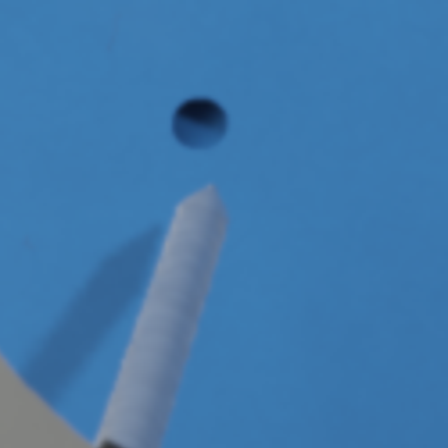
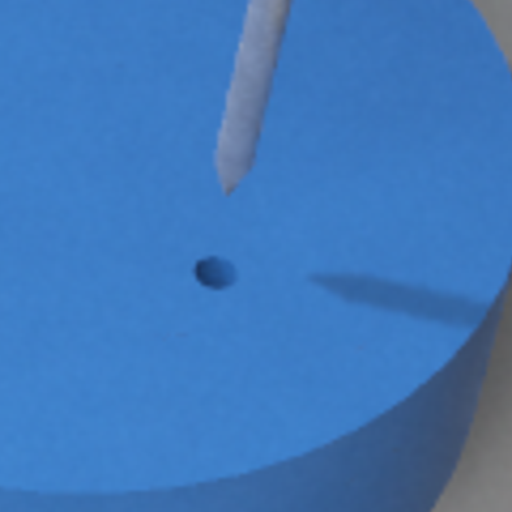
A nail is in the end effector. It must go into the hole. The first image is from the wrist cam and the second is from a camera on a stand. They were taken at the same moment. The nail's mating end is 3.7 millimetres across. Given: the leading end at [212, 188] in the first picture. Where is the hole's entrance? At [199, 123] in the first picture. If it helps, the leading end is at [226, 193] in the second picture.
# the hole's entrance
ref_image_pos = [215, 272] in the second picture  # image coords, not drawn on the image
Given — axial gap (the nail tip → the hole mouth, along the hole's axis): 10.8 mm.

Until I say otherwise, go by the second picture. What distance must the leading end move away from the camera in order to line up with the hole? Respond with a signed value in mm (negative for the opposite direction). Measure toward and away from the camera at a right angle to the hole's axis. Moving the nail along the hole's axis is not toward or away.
-0.5
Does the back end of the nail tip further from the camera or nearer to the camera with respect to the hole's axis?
nearer
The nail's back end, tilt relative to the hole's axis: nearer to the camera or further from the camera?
nearer
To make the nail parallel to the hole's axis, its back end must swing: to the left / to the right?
left
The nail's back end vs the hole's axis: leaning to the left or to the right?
right
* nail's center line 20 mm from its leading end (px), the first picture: [172, 308]
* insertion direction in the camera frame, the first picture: [0.01, -0.59, 0.81]
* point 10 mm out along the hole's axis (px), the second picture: [228, 203]
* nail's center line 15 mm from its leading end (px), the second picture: [247, 103]
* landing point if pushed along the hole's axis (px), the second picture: [213, 268]
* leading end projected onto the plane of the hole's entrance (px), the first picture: [208, 123]
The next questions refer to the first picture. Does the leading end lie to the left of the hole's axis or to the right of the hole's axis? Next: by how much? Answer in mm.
0.6 mm right
